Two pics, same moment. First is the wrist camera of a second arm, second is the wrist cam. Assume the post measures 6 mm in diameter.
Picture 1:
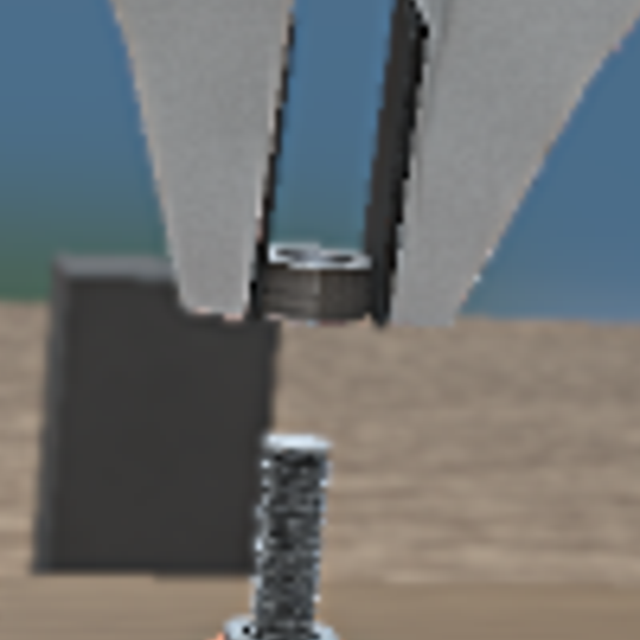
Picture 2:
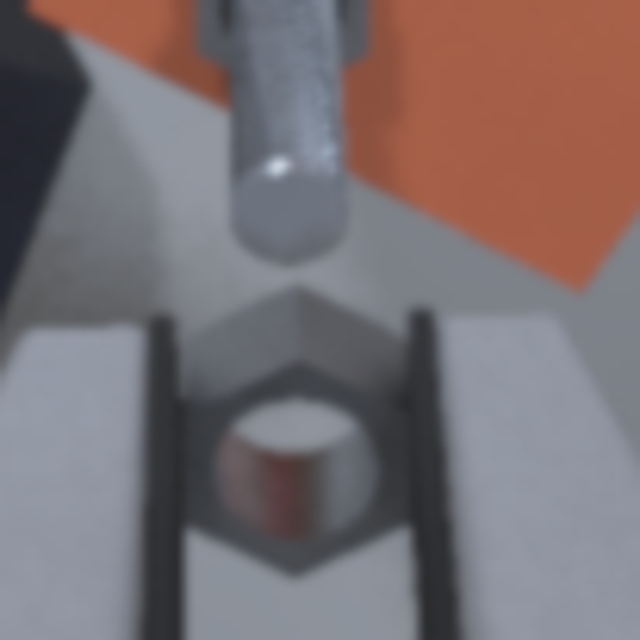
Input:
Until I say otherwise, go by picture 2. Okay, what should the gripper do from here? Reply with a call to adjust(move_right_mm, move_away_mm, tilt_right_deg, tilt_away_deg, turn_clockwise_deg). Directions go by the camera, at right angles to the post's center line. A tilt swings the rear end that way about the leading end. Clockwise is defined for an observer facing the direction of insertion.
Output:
adjust(0.0, 0.0, 0, 0, 0)
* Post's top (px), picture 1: [298, 441]
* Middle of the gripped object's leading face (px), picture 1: [309, 314]
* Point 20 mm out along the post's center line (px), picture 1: [317, 218]
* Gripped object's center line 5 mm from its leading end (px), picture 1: [314, 258]
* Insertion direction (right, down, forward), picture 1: [-0.07, 0.99, 0.15]
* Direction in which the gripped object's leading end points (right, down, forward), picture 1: [-0.07, 0.99, 0.16]
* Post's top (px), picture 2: [289, 217]
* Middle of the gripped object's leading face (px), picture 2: [293, 385]
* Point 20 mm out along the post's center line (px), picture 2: [298, 533]
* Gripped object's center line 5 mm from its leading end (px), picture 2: [296, 469]
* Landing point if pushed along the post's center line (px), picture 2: [288, 217]
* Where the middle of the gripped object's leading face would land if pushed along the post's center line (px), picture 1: [298, 441]
